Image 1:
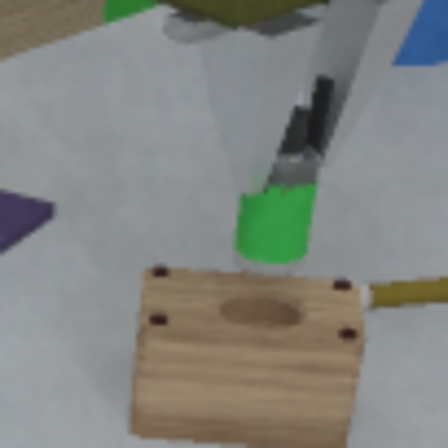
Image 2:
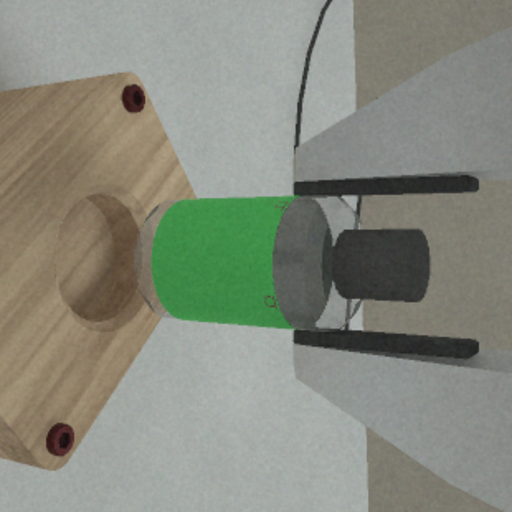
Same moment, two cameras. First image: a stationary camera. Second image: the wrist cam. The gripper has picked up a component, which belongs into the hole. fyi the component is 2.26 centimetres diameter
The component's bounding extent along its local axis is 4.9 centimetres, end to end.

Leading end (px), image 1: [267, 265]
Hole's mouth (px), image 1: [261, 307]
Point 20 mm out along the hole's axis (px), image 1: [269, 248]
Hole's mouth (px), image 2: [109, 257]
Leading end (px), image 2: [165, 258]
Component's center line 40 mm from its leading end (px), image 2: [362, 264]
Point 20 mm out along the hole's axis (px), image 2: [189, 260]
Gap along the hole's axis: 14.4 mm
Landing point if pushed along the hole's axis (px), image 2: [109, 257]
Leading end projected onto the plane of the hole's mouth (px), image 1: [261, 307]
